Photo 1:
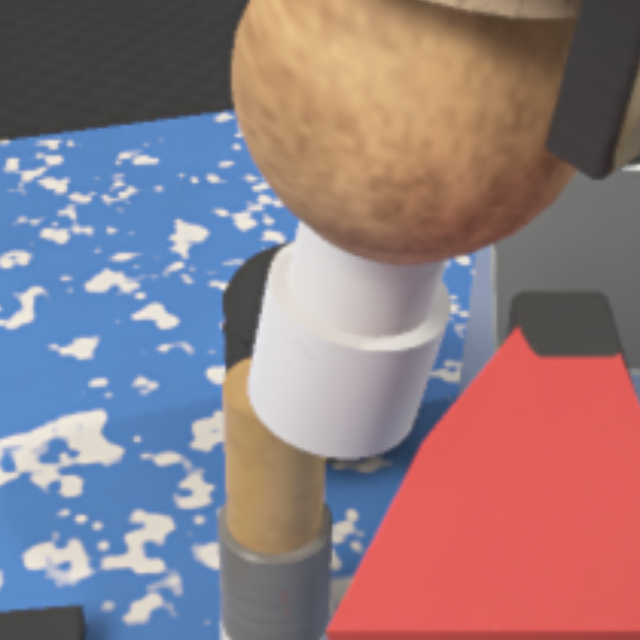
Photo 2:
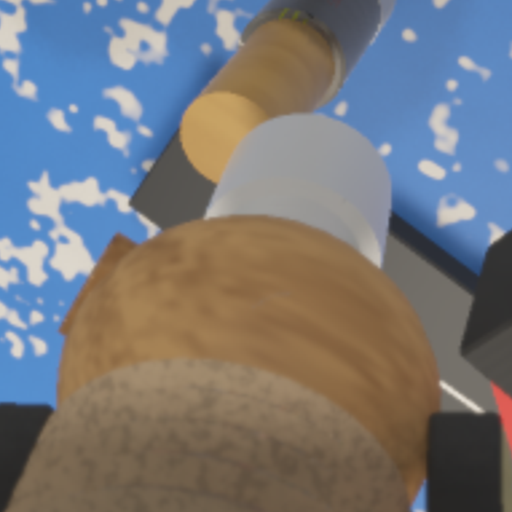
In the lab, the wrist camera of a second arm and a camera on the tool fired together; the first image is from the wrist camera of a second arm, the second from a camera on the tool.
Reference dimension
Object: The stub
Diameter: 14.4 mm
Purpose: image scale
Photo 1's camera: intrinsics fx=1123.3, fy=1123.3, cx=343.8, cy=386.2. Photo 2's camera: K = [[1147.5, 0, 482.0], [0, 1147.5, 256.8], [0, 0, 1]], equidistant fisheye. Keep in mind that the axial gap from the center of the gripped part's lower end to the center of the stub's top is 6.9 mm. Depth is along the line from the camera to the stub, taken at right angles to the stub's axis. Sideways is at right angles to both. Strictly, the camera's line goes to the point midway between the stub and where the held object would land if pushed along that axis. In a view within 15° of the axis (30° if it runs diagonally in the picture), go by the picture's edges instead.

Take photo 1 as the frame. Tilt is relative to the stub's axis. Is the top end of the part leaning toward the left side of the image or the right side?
Right side
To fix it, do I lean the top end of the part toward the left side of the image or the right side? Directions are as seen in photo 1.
Left side
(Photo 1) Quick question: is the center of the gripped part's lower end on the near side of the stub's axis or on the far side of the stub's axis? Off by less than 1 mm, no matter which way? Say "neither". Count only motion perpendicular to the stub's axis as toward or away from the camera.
Near side
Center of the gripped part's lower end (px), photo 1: (332, 397)
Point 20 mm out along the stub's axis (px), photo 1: (275, 261)
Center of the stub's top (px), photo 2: (229, 141)
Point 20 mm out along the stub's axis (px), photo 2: (172, 219)
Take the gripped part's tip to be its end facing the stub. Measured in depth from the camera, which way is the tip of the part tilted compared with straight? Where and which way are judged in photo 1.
Away from the camera
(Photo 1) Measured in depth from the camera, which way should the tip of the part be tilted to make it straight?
Toward the camera
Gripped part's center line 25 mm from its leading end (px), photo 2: (277, 297)
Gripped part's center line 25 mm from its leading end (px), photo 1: (374, 236)
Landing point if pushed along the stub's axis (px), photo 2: (323, 164)
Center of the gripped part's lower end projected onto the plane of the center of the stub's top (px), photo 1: (330, 438)
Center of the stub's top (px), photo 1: (275, 385)
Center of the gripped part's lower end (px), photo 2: (307, 190)
